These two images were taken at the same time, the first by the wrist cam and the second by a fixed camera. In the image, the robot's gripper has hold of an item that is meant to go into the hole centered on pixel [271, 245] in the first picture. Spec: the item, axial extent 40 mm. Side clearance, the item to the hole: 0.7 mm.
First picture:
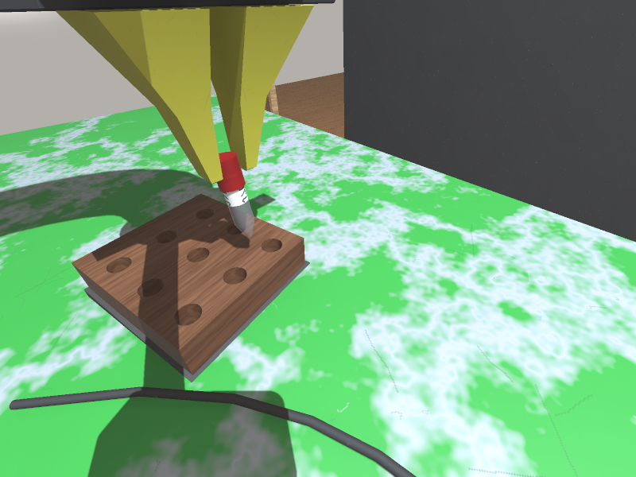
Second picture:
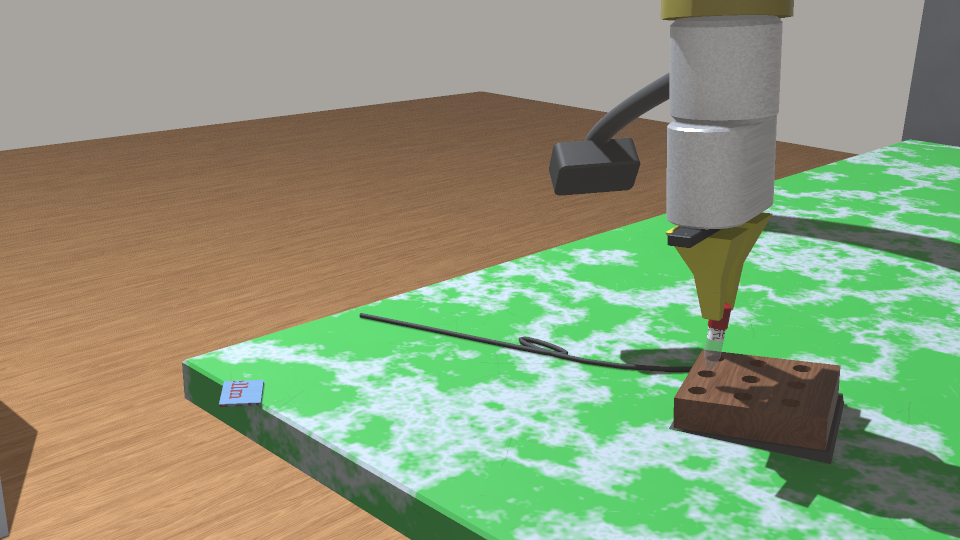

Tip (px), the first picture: (249, 236)
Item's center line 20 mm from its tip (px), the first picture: (237, 200)
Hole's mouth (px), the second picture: (697, 390)
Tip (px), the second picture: (709, 369)
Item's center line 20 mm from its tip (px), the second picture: (715, 337)
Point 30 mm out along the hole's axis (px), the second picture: (698, 342)
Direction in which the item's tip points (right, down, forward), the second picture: [-0.10, 0.94, 0.31]
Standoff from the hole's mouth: 10.3 mm
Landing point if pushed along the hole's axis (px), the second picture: (708, 385)
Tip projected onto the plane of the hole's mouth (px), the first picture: (252, 251)
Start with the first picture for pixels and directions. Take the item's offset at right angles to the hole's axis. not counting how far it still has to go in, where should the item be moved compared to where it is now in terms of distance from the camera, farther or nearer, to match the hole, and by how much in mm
farther, 2.8 mm
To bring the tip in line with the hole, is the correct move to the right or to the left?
Right
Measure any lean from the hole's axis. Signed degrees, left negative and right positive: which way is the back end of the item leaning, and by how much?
-7°
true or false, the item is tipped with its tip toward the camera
true
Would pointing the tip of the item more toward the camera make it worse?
Yes
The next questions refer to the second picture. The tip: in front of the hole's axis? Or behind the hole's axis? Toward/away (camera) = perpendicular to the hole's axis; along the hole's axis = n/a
Behind
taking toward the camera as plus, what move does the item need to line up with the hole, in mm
+8.3 mm
